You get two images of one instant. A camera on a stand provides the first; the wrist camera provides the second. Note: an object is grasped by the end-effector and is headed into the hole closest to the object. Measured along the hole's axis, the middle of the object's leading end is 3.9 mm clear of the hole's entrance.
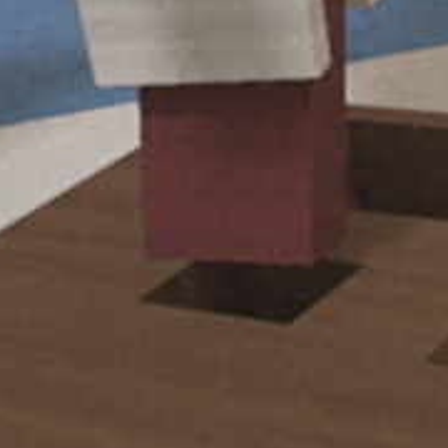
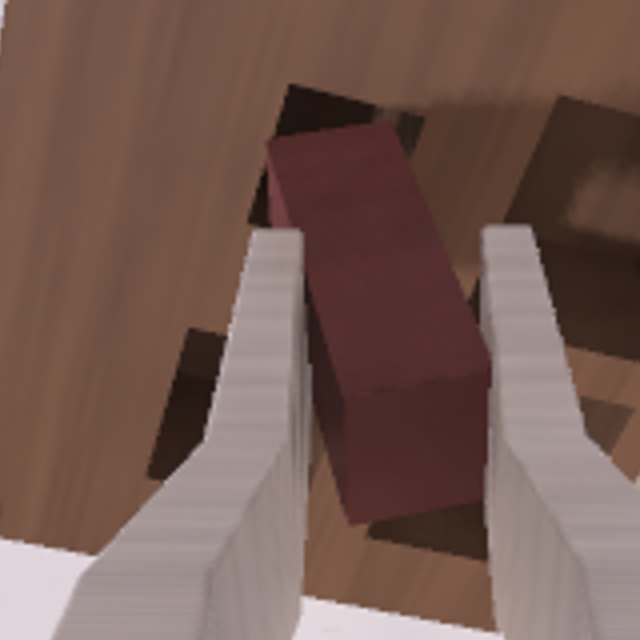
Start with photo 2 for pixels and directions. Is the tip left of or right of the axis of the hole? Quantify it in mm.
0.2 mm left
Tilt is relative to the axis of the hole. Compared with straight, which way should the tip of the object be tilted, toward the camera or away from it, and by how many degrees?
Away from the camera, 3°
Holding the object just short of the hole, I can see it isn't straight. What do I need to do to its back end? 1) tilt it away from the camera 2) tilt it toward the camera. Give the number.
2
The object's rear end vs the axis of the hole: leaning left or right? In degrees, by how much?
14° right
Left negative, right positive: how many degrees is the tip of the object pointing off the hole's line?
-14°
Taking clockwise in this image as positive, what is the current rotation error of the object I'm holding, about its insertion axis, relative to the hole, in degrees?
-18°
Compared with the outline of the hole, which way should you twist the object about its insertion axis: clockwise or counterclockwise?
Twist it clockwise.
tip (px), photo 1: (247, 249)
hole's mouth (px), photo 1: (251, 282)
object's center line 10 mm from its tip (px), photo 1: (245, 153)
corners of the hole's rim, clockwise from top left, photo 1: (134, 301), (217, 244), (367, 264), (288, 325)
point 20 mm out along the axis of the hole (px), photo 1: (221, 101)
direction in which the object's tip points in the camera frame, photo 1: [0.00, 0.94, 0.33]
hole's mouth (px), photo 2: (333, 172)
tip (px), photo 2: (330, 194)
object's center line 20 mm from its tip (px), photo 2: (373, 317)
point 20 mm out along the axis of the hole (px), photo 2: (329, 285)
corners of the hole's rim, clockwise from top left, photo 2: (289, 82), (426, 117), (374, 254), (246, 224)
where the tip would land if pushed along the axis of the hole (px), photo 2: (331, 174)
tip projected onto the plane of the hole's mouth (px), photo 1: (253, 283)
